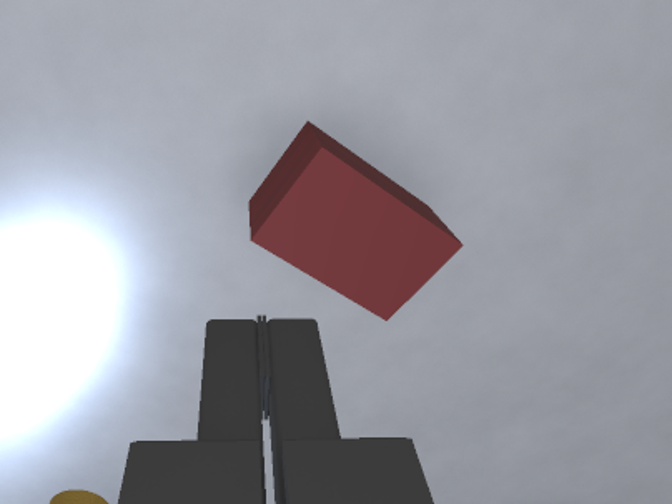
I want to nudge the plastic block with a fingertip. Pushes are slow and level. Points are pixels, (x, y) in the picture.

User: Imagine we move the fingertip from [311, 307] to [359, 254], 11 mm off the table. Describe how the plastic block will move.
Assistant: It slides, and turns counterclockwise by about 25° (seen from above).
